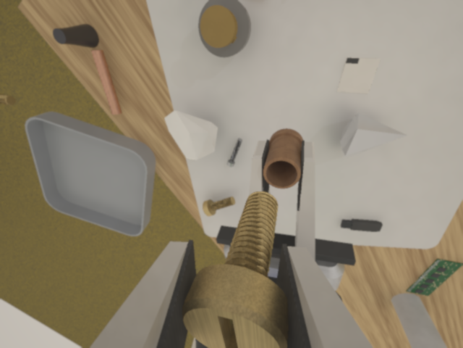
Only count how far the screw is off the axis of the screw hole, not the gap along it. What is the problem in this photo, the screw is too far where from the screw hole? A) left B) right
A
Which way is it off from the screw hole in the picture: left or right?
Left
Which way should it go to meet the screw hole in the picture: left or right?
Right
